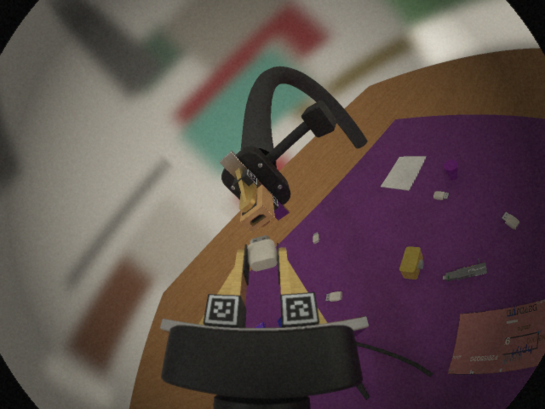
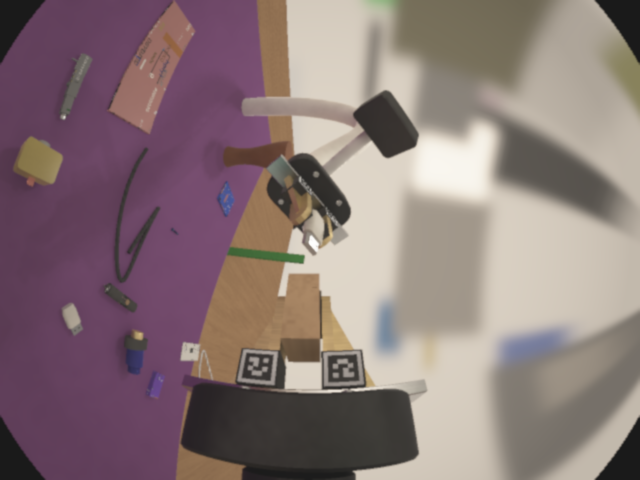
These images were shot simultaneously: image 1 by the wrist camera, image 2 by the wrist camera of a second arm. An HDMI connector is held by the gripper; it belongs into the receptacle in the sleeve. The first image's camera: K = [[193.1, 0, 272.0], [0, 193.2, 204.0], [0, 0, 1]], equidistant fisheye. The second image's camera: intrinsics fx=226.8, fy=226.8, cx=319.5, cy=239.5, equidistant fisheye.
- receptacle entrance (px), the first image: (257,219)
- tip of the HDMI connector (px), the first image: (259,239)
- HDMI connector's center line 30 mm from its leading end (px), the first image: (263,264)
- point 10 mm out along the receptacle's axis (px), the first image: (257,227)
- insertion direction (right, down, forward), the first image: [-0.05, -0.52, 0.85]
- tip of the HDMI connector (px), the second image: (310,249)
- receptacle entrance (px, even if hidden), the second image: (305,289)
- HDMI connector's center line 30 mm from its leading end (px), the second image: (316,217)
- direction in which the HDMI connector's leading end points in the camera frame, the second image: [-0.12, 0.74, -0.66]
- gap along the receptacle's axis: 30 mm
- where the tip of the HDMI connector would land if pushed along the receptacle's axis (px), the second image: (308,283)
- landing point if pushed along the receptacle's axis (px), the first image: (259,215)

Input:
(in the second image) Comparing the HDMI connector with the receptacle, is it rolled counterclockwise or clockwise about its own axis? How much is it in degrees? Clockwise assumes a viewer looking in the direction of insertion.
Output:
clockwise, 27.5°

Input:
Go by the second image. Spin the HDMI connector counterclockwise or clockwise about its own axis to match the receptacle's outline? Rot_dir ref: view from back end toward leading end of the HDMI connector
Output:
counterclockwise

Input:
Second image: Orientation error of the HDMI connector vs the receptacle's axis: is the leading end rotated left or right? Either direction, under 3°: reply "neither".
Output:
left

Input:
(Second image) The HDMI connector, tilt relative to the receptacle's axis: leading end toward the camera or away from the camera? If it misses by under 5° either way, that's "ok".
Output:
away

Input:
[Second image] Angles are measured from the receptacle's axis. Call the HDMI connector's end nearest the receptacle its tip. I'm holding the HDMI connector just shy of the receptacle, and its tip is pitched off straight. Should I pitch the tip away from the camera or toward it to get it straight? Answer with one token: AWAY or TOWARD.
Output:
TOWARD

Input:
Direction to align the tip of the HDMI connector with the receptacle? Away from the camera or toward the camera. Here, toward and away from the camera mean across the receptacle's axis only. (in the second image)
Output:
away

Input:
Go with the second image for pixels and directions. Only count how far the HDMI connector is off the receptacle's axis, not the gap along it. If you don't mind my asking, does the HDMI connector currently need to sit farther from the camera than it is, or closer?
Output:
farther

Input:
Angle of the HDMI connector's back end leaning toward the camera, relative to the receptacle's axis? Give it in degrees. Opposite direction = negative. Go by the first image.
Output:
+13.4

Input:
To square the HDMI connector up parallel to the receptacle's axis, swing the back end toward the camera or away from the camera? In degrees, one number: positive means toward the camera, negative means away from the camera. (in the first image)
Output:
-13.4
